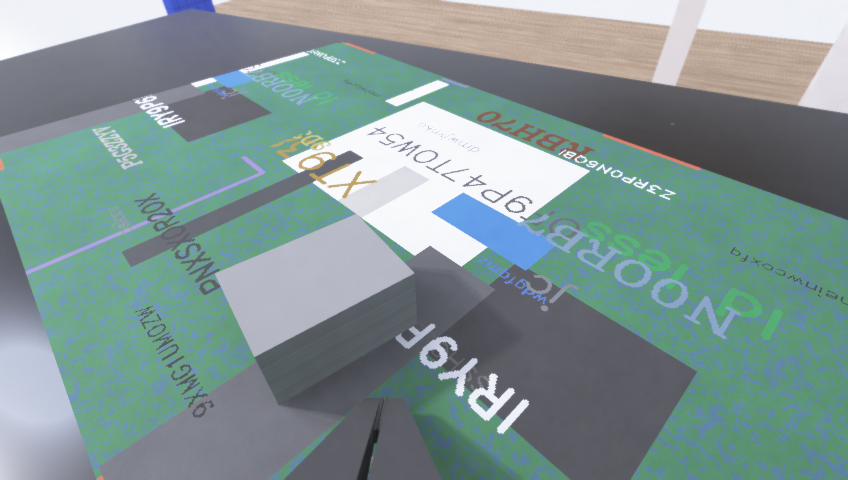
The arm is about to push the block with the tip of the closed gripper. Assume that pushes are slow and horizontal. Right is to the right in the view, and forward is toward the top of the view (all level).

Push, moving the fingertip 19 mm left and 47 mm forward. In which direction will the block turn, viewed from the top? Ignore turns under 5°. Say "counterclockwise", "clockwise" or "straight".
counterclockwise

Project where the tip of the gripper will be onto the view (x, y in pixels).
(346, 297)
